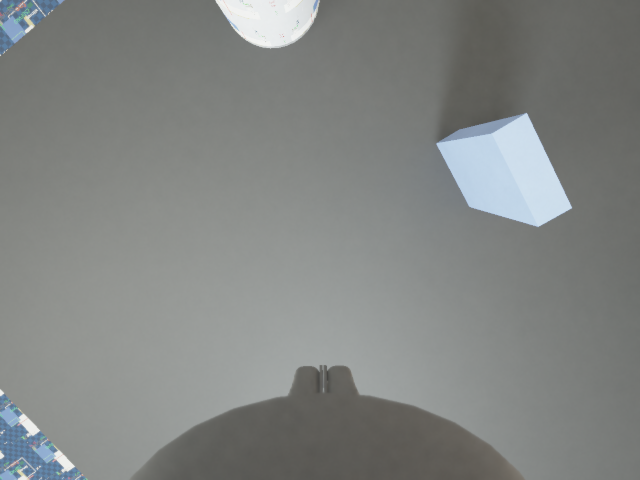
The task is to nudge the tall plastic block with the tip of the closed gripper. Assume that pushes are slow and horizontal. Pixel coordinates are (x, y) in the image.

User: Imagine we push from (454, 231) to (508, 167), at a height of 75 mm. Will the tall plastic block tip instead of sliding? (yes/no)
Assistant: yes
